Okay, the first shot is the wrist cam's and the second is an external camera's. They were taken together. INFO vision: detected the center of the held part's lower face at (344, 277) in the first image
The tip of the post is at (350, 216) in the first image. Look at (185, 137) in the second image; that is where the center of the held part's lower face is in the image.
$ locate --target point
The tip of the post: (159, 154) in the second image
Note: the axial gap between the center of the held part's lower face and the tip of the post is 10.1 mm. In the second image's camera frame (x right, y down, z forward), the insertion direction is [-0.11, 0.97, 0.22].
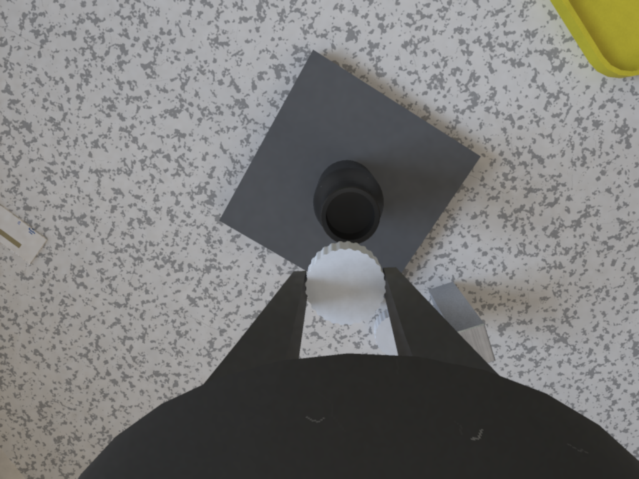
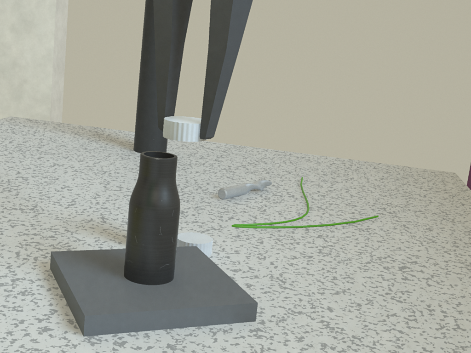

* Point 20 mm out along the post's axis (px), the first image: (351, 227)
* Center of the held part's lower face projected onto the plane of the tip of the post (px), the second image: (183, 152)
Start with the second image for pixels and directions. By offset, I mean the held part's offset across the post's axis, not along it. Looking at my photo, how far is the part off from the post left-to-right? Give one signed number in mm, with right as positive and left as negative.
+15.9 mm
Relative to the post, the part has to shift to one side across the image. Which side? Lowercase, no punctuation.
left
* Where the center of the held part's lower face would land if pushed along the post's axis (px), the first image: (344, 269)
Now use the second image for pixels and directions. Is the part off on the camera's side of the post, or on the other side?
the other side
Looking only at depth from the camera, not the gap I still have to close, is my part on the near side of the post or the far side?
It's on the far side.
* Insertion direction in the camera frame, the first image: [0.03, -0.25, 0.97]
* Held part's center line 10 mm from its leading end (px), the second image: (186, 122)
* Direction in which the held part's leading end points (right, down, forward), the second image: [-0.08, 0.97, 0.22]
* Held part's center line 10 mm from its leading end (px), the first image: (345, 285)
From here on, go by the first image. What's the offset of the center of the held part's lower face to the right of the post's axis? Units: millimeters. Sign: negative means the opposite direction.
-2.2
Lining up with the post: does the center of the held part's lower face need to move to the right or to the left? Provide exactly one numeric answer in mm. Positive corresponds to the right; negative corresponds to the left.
2.2
